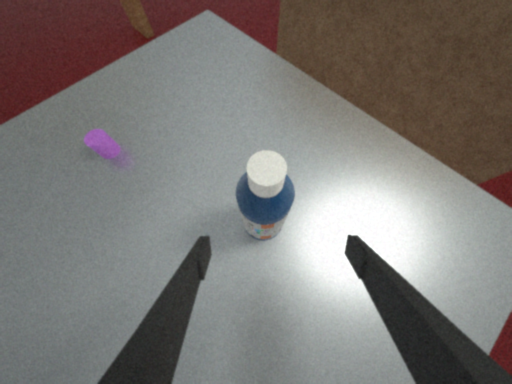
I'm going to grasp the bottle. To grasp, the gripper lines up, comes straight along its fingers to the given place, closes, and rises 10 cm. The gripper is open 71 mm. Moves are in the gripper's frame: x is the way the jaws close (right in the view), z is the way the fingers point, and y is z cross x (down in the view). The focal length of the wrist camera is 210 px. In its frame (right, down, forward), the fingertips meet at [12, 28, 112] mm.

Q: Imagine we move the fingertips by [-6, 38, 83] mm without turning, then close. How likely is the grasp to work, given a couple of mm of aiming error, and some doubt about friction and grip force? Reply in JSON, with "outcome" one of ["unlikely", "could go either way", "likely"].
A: {"outcome": "unlikely"}

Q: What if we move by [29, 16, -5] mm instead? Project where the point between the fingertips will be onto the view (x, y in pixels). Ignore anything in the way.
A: [331, 274]

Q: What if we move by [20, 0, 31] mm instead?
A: [303, 215]

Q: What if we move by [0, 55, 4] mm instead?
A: [275, 311]

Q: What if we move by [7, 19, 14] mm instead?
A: [286, 254]

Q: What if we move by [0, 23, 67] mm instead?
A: [270, 218]

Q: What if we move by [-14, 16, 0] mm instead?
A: [251, 267]

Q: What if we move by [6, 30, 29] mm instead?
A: [282, 253]

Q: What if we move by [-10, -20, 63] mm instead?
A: [258, 171]
